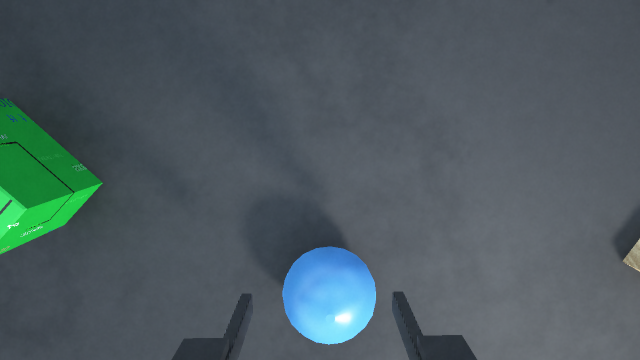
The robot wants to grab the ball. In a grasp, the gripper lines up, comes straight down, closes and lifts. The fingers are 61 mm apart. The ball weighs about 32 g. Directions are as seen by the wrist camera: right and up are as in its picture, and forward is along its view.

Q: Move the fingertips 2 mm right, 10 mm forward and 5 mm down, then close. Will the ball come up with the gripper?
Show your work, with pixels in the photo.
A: Open fingertips: (261, 306) and (392, 305)
Their height above the table: 38 mm
Way in: clear.
The fingers overlap it by 9 mm from their tips.
They meet a corner or a slope.
That's too steep for friction to hold.
Answer: No.

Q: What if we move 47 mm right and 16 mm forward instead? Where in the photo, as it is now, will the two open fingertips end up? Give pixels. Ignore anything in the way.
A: (356, 291) and (483, 290)

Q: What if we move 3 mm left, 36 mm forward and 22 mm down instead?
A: (259, 322) and (373, 320)

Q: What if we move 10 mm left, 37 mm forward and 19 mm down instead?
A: (245, 315) and (359, 314)

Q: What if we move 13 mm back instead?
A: (247, 313) and (397, 311)
